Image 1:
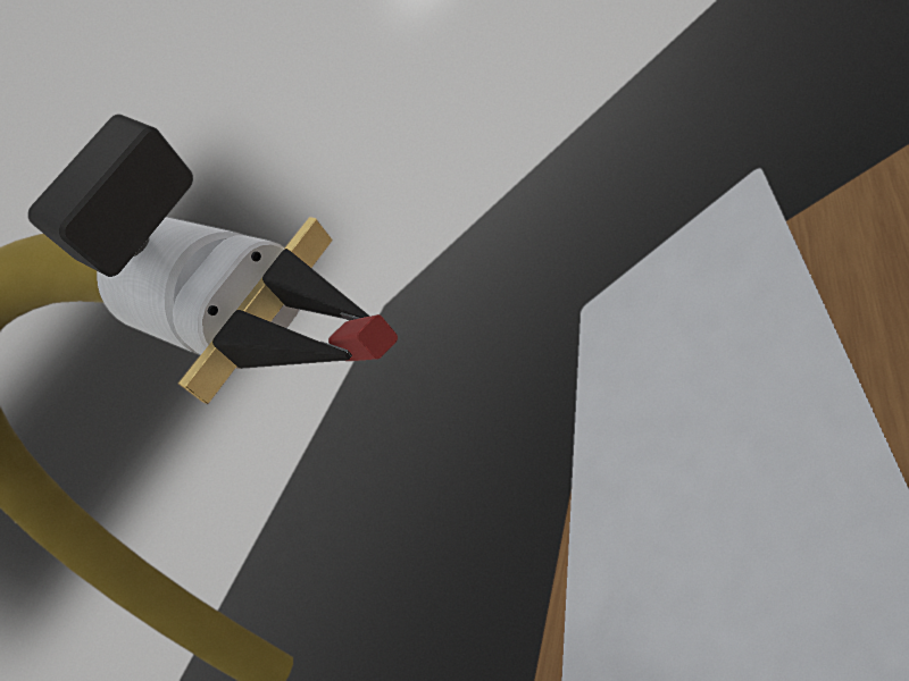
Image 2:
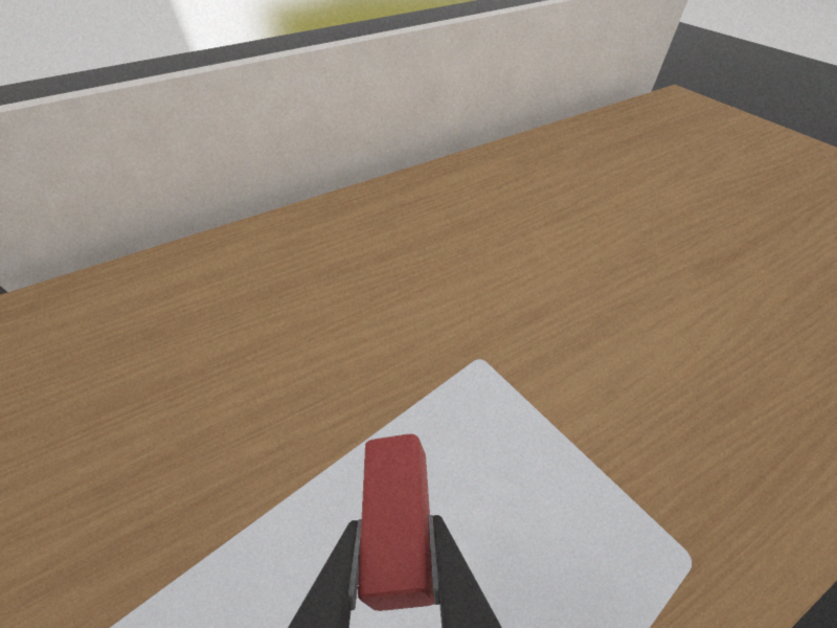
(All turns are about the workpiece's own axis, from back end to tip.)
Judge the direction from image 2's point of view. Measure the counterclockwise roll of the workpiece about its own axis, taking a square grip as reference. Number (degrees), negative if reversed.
10
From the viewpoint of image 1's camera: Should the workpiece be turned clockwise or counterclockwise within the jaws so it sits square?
counterclockwise
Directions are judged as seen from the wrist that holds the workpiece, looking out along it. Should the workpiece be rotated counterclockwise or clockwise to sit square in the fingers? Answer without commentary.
clockwise
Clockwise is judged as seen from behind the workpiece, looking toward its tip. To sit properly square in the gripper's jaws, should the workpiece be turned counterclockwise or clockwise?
clockwise
